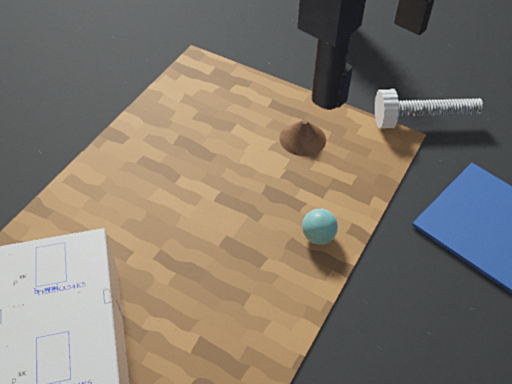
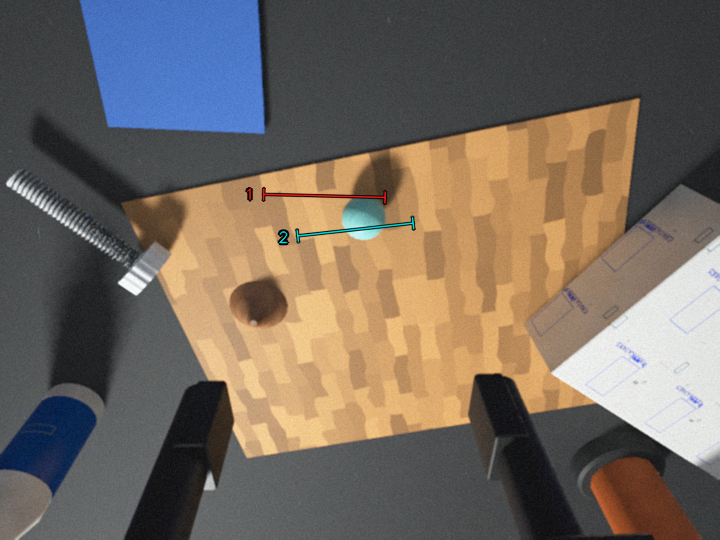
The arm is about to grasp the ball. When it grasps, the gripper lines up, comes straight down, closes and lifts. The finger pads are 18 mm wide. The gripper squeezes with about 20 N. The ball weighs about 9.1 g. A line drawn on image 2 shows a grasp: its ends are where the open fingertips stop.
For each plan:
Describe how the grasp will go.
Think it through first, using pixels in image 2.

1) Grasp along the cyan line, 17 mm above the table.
Open fingertips: [297, 235] and [413, 223]
Way in: clear.
The fingers overlap it by 14 mm from their tips.
Width at the pads: 29 mm
Once gripped, the pads press on it about 10° from head-on.
Weight: about 9.1 g
Center of mass: [363, 217], 7 mm horizontally from the middle of where it's gripped
The pads can hold that.
Answer: It's held firmly, and lifts cleanly.
